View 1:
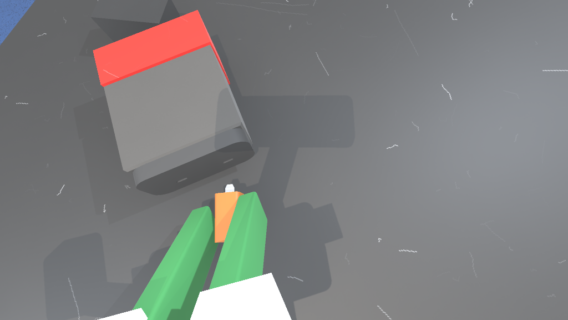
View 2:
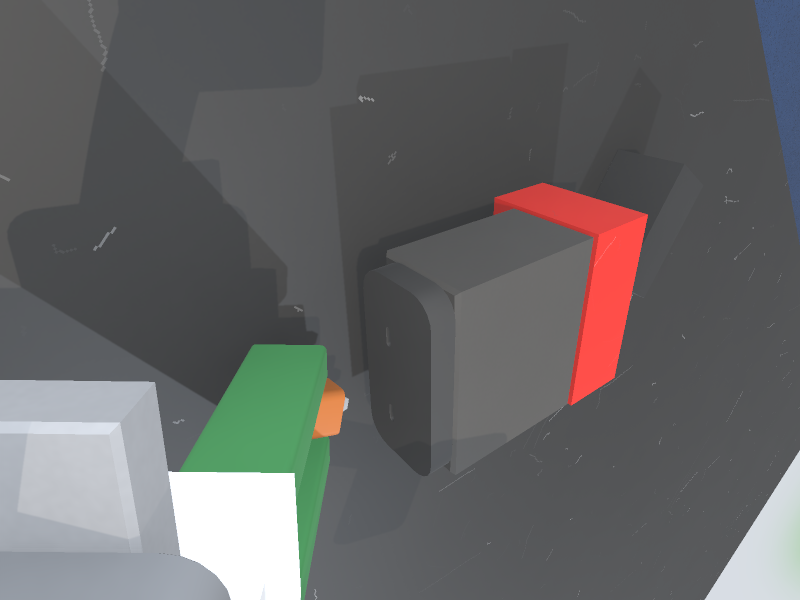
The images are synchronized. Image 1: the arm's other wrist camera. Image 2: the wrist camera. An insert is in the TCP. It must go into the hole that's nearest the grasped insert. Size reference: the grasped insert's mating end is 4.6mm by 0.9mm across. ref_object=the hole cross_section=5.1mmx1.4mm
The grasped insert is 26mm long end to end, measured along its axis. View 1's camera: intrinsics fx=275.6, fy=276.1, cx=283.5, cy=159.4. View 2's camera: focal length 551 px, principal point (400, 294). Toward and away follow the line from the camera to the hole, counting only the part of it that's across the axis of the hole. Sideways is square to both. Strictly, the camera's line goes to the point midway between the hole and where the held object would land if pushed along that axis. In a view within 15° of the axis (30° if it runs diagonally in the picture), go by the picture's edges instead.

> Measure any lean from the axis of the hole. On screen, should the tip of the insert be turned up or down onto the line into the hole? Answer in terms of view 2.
up

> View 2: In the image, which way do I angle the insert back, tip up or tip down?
Tip up

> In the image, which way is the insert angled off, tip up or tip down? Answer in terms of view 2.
Tip down

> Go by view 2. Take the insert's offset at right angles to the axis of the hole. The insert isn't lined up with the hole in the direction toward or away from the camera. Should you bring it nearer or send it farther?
Nearer

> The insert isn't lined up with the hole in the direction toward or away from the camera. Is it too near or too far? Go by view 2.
Too far

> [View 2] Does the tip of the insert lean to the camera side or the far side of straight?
It leans to the far side, by 13°.

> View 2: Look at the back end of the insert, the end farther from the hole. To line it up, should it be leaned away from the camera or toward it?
Away

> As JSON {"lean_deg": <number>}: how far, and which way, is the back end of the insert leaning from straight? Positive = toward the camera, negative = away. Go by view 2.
{"lean_deg": 13}

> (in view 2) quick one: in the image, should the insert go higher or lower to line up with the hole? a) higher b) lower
b

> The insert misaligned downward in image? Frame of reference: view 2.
No

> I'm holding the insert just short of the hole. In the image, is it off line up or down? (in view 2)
up
